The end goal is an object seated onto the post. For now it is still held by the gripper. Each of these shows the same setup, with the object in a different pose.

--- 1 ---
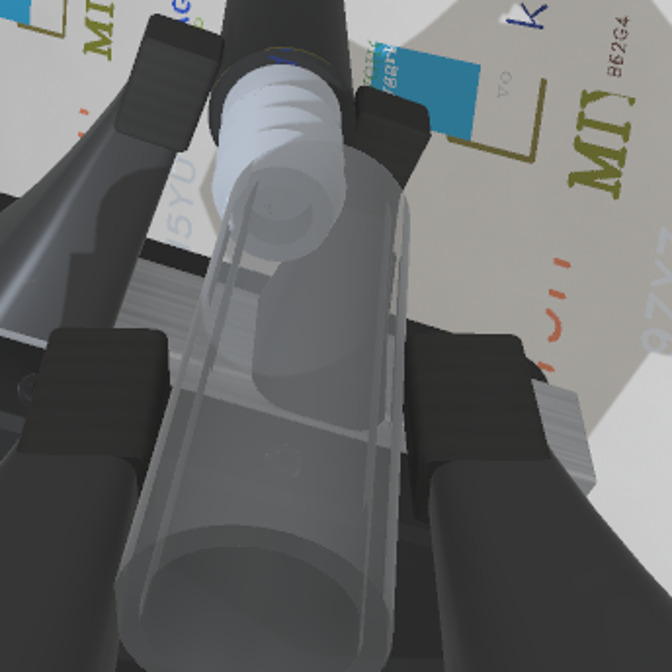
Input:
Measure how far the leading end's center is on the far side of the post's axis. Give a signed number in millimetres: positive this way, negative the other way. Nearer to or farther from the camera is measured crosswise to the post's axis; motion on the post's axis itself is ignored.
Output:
-0.5
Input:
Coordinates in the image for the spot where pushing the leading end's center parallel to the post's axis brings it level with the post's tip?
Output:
(318, 210)
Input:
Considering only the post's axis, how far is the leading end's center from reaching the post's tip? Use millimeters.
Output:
1.5 mm

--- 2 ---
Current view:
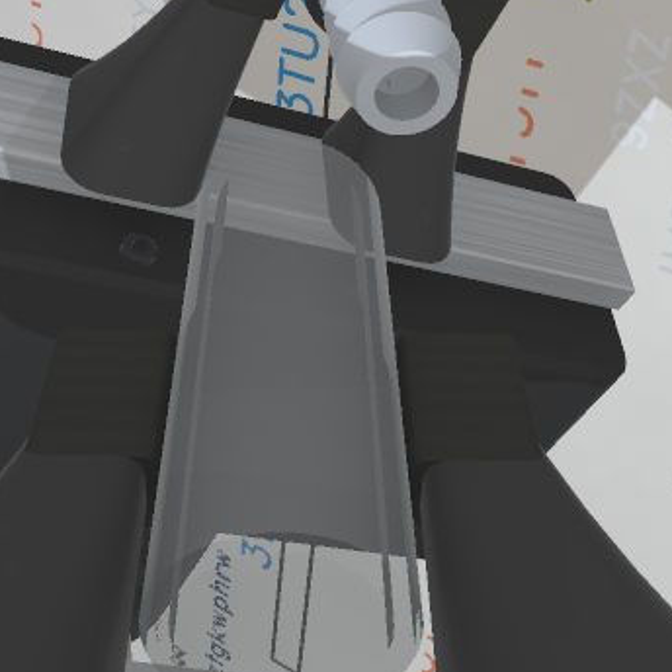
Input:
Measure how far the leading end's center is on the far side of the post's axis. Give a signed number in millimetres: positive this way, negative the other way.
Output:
2.1
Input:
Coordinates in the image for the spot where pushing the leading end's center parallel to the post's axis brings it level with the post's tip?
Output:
(278, 137)
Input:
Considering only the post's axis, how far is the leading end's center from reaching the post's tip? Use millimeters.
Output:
13.1 mm

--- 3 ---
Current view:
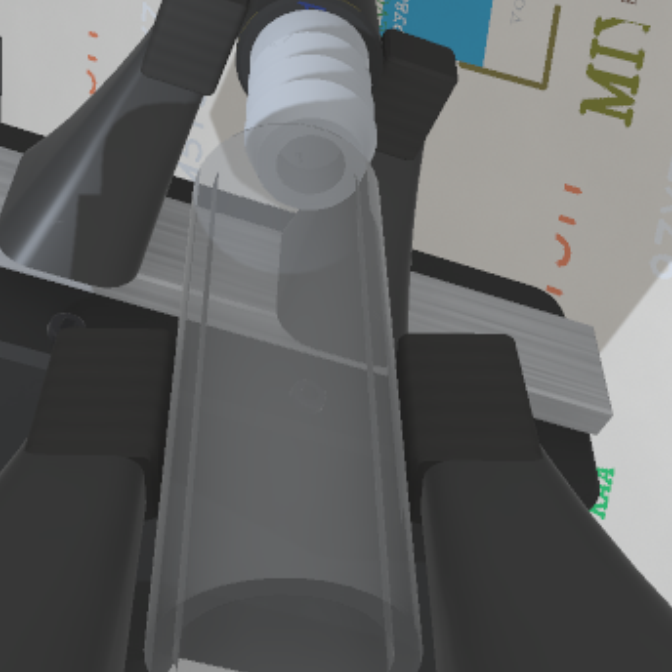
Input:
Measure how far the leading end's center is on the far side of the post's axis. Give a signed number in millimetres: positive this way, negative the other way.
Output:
0.7
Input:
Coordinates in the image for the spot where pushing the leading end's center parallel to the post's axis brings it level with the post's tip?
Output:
(286, 170)
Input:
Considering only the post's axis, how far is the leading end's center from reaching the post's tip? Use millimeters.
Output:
4.7 mm

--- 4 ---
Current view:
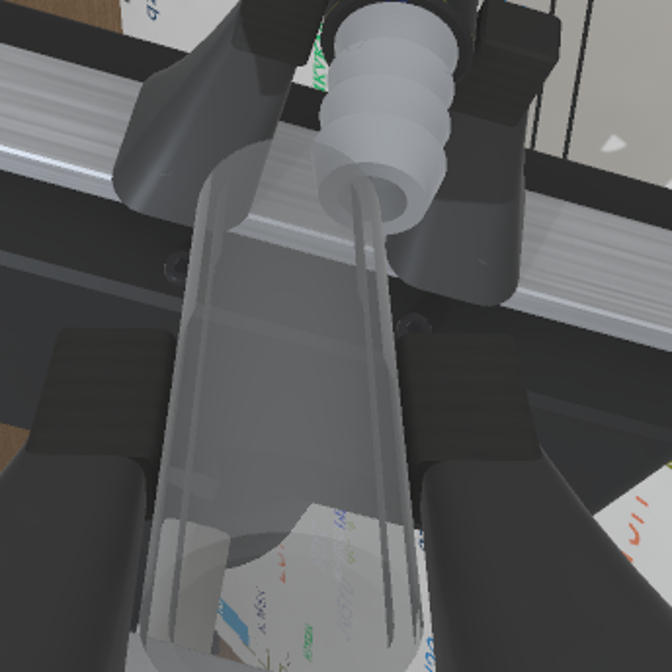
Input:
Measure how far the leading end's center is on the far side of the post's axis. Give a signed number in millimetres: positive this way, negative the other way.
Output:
1.2
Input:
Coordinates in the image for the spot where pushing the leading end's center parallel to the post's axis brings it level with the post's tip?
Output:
(293, 192)
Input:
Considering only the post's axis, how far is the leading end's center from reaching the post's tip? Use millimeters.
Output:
3.1 mm

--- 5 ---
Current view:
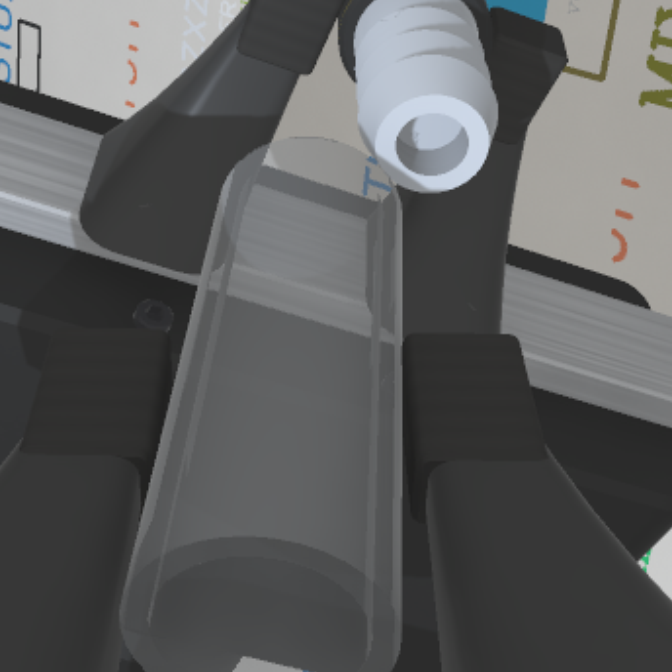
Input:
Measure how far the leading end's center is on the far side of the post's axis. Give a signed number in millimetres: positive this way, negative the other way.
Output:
6.7
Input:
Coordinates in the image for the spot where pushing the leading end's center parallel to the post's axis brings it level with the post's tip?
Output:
(310, 209)
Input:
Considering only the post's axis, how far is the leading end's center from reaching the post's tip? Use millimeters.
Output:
0.7 mm

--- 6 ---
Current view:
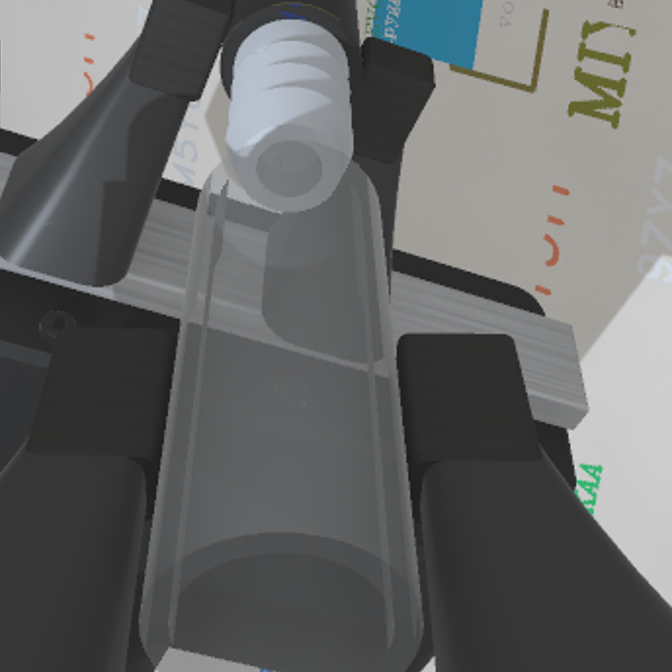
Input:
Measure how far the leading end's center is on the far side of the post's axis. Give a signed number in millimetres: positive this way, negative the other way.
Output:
0.0
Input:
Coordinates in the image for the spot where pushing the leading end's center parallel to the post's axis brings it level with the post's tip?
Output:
(289, 169)
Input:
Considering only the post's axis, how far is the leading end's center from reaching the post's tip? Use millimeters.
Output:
8.8 mm

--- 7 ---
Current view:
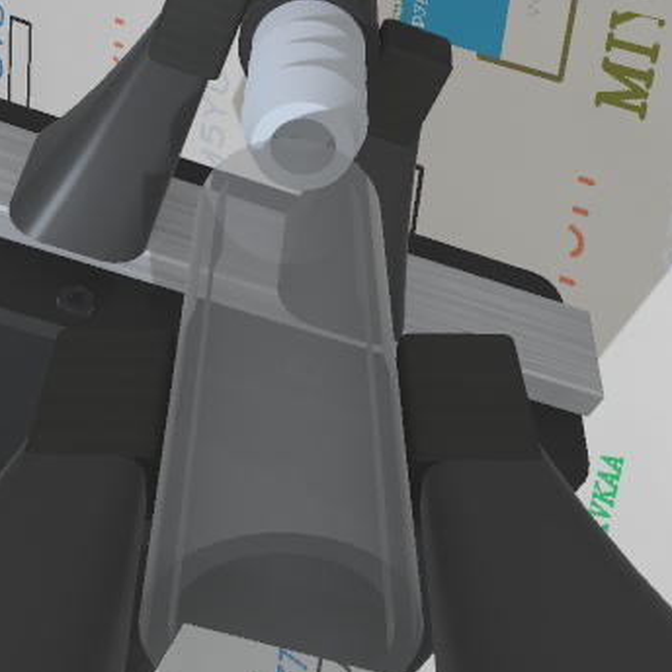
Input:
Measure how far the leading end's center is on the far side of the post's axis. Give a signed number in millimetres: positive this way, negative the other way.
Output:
1.6
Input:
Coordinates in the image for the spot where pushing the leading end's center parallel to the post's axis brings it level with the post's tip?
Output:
(292, 159)
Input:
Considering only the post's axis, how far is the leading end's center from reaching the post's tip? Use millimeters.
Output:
10.7 mm

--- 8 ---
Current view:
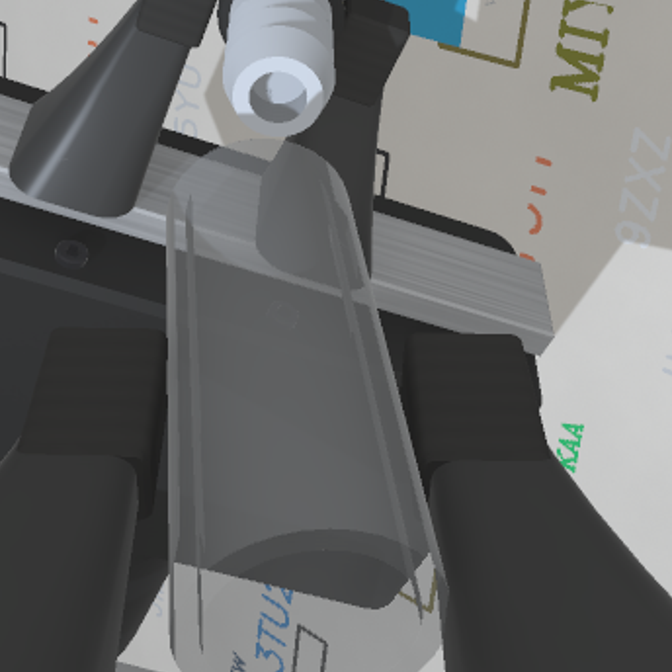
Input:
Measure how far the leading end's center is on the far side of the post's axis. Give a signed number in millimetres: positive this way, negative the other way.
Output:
-1.4
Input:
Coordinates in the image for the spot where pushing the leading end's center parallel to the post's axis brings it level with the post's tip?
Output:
(265, 86)
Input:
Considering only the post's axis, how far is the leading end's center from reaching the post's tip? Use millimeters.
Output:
27.9 mm
